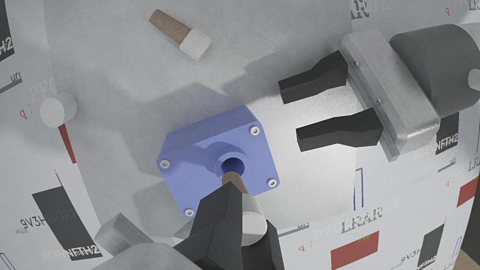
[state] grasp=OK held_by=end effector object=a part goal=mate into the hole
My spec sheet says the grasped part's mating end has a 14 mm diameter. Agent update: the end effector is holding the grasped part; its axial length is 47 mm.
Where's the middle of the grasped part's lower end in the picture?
(231, 179)
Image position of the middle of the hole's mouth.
(232, 168)
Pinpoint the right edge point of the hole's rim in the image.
(244, 165)
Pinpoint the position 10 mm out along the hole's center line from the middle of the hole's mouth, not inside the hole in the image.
(234, 175)
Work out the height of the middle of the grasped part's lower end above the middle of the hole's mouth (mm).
9.9 mm
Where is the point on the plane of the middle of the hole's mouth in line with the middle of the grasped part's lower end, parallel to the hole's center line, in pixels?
(229, 172)
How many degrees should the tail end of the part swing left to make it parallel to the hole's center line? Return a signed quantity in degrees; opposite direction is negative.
1
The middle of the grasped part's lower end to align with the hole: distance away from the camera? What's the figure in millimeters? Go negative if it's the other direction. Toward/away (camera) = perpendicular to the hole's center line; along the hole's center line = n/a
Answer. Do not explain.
-2.2
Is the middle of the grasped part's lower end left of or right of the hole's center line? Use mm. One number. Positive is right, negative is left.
-2.6
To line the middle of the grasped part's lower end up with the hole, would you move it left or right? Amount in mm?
Right, 2.6 mm
